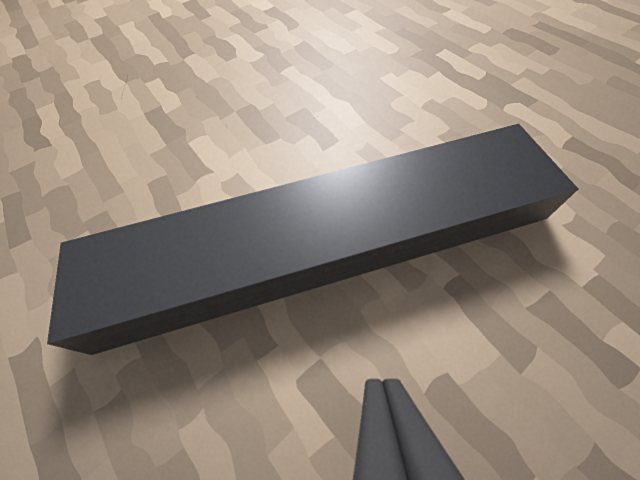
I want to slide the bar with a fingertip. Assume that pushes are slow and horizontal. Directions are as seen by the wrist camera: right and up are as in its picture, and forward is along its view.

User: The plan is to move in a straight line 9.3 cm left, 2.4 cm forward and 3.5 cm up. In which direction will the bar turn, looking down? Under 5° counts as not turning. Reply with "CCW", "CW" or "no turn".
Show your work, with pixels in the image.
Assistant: The push goes from (381, 390) to (130, 270).
In the image, it goes mostly left.
The center of mass is at (322, 229).
The push's line passes below the center of mass.
Pushing left, below the center of mass, turns it clockwise.
Answer: CW
